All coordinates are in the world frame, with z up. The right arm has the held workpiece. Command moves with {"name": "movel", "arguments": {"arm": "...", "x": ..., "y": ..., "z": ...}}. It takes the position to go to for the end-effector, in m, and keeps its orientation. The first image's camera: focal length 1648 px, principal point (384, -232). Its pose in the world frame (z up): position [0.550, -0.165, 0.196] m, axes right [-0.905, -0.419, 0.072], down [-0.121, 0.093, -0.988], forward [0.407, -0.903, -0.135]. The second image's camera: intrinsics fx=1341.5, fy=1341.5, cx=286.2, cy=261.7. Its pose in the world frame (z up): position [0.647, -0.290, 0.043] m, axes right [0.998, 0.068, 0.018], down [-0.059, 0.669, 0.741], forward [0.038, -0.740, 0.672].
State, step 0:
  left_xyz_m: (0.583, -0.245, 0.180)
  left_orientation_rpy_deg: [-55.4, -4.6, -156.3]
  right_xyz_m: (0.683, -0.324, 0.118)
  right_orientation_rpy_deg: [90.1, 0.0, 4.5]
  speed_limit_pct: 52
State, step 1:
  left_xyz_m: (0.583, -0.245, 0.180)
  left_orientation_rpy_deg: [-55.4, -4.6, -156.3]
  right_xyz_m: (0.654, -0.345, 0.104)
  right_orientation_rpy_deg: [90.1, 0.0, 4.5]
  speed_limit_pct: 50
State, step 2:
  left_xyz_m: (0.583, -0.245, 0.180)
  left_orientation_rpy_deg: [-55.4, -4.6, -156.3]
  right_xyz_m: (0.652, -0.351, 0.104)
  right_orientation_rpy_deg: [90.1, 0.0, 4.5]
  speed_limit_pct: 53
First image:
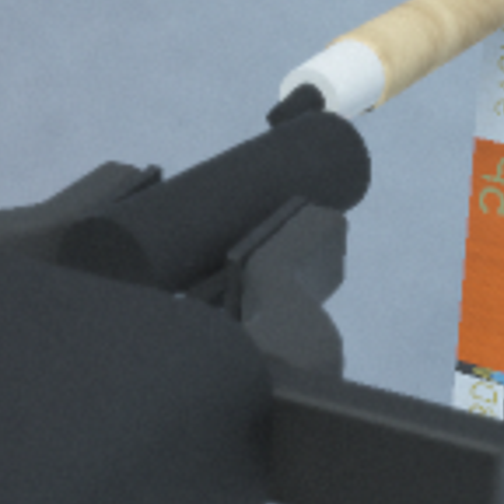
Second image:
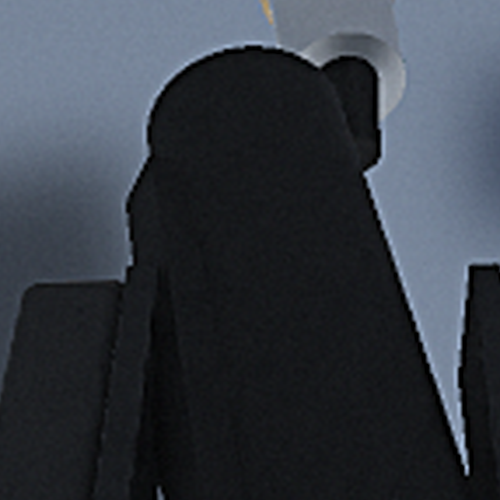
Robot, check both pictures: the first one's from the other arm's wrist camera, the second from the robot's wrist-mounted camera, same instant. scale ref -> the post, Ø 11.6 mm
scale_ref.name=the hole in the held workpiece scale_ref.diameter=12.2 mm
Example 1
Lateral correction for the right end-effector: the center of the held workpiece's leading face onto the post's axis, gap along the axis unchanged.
{"name": "movel", "arguments": {"arm": "right", "x": 0.661, "y": -0.351, "z": 0.108}}
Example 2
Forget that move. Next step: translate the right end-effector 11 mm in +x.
{"name": "movel", "arguments": {"arm": "right", "x": 0.663, "y": -0.351, "z": 0.104}}
